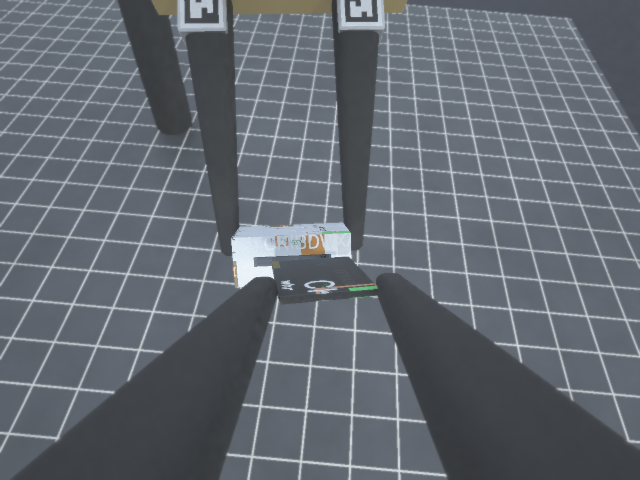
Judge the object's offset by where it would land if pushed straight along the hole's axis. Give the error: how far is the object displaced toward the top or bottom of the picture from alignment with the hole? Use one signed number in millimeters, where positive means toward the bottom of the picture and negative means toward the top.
-1.0 mm
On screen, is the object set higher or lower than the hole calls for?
higher
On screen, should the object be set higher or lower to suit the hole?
lower
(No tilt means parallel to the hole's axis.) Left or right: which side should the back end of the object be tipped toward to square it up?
Left
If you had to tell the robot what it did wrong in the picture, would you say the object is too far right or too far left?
I'd say it's too far right.
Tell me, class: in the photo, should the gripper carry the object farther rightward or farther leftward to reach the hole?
It should carry it farther leftward.
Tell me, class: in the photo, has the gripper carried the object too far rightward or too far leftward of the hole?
It has carried it too far rightward.
